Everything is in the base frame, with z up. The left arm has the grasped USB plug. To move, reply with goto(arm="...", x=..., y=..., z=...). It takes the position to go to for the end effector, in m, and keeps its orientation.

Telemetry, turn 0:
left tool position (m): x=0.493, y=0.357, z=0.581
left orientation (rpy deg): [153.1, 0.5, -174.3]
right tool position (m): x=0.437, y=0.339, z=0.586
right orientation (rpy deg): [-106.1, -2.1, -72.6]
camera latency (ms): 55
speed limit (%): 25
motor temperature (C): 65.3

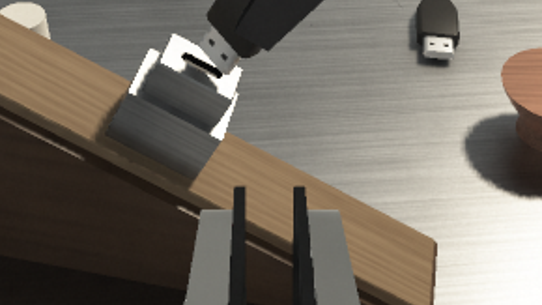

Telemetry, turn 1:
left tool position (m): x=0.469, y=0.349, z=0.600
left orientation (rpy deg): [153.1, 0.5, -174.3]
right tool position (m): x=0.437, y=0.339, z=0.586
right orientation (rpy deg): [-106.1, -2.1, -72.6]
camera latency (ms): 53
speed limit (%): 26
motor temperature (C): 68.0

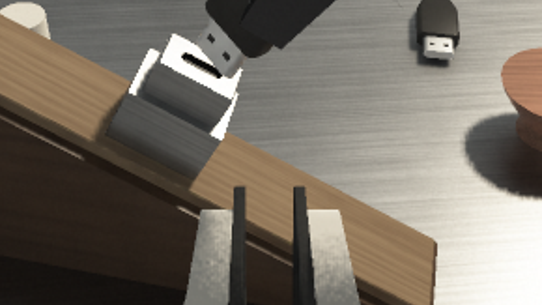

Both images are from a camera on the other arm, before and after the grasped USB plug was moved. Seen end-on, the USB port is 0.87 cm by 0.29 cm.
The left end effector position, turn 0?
x=0.493, y=0.357, z=0.581
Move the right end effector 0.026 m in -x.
goto(arm="right", x=0.411, y=0.339, z=0.586)
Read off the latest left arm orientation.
[153.1, 0.5, -174.3]
